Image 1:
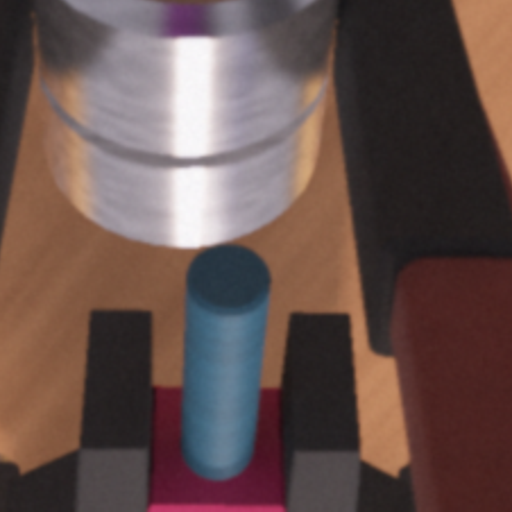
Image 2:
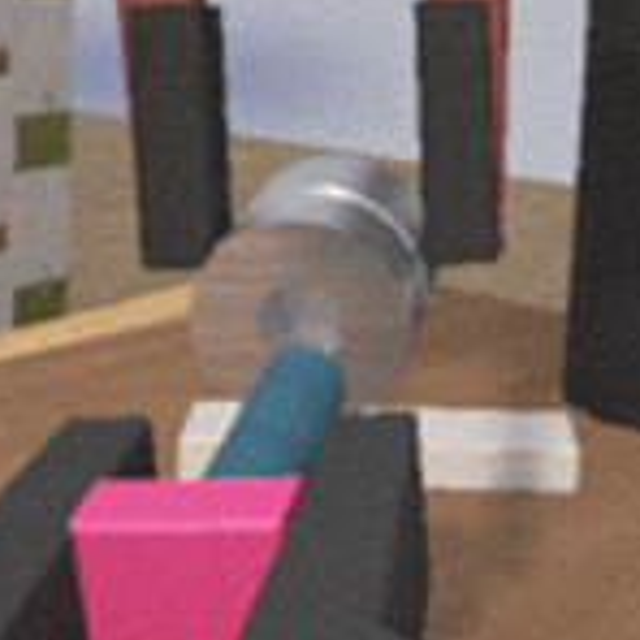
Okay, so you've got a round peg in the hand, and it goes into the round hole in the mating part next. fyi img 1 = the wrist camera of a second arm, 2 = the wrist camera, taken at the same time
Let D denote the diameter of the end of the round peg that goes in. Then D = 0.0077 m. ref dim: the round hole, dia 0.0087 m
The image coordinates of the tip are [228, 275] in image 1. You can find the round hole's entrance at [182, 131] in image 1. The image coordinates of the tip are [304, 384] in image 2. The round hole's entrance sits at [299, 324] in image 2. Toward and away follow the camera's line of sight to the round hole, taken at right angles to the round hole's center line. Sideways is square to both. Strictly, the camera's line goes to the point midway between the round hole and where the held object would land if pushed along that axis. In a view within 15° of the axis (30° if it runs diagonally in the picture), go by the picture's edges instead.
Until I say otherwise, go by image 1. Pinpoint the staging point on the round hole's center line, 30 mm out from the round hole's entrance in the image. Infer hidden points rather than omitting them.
[177, 333]
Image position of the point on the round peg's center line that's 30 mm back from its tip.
[217, 440]
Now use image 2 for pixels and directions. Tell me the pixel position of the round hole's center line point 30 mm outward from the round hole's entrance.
[221, 463]
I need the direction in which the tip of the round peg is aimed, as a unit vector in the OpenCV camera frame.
[0.00, -0.32, 0.95]
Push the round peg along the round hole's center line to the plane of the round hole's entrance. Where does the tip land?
[342, 309]
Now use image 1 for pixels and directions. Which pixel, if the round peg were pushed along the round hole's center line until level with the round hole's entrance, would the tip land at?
[237, 148]
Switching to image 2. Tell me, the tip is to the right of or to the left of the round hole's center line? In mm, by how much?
right, 3.0 mm
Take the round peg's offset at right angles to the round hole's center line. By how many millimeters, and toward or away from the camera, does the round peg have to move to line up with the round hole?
3.6 mm away from the camera.
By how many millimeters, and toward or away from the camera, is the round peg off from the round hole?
3.6 mm toward the camera.
